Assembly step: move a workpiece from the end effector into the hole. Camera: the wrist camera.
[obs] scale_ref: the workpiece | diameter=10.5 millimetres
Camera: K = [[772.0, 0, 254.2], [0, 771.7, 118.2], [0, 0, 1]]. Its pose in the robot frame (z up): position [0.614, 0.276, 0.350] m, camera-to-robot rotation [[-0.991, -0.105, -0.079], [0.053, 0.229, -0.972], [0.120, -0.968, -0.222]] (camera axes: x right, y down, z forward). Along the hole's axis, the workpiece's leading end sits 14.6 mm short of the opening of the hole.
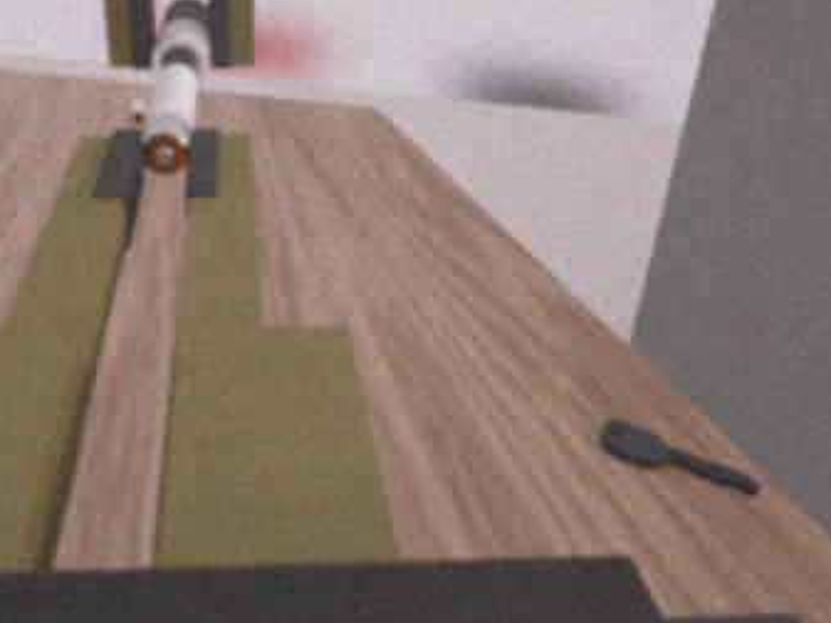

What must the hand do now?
It's lined up and straight, so push it straight in.
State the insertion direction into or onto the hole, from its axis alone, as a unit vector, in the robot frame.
[0.00, -0.99, 0.17]
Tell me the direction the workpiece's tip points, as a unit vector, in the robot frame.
[0.00, -0.99, 0.17]
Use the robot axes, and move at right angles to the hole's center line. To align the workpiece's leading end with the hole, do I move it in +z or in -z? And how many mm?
0.0 mm
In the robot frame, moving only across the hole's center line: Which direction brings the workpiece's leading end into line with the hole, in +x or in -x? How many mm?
0.0 mm
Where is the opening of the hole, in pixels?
(180, 65)
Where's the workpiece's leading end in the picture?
(176, 82)
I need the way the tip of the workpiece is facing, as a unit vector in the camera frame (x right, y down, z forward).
[-0.03, -0.39, 0.92]
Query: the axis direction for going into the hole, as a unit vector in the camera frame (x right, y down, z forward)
[-0.03, -0.39, 0.92]
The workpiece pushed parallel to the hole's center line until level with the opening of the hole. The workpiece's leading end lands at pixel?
(180, 65)
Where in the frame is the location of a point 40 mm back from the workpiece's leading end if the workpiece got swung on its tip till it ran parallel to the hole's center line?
(165, 146)
